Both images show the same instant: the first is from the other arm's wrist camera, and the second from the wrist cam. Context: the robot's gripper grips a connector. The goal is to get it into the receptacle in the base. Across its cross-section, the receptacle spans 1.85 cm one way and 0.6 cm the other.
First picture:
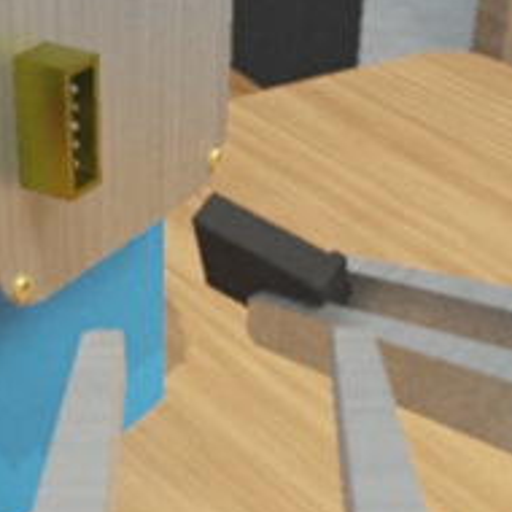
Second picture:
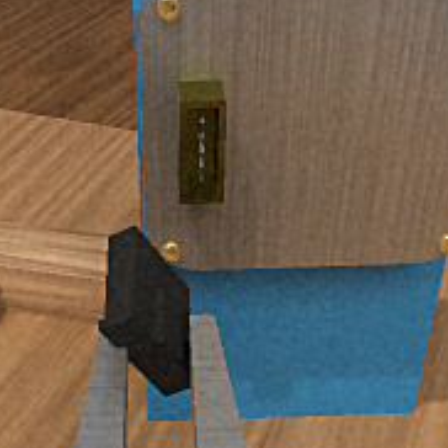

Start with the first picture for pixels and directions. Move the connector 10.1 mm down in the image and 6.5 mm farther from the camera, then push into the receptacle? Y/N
No. That move goes the wrong way. Swing the connector's tail end 11° up in the image and 4° closer to the camera, pivoting on its leading end. Roll it 31° clockwise, as seen from its tail end. Shift the connector 10.1 mm up in the image and 6.5 mm farther from the camera. Then push it straight in.

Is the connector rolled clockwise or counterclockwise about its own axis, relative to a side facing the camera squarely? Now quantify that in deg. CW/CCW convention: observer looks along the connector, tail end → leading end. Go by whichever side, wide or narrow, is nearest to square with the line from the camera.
24° clockwise

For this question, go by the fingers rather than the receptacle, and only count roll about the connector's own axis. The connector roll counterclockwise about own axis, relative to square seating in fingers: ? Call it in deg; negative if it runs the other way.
31

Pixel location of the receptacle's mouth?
(84, 129)

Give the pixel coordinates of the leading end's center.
(208, 239)

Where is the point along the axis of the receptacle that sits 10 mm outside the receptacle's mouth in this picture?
(139, 144)

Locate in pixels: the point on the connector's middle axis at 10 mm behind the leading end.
(268, 272)

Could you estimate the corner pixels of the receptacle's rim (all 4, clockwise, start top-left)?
(70, 75), (94, 63), (96, 178), (74, 192)

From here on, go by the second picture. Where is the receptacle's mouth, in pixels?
(202, 154)

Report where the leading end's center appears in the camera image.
(150, 263)

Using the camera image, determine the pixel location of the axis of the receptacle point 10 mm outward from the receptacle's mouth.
(206, 179)

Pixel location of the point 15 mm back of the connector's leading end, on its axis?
(149, 330)

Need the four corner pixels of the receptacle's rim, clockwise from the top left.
(186, 108), (219, 107), (217, 197), (186, 198)

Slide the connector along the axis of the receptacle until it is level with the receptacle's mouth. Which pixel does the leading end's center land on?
(146, 182)

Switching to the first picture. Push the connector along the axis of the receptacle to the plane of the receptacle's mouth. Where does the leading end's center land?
(42, 189)
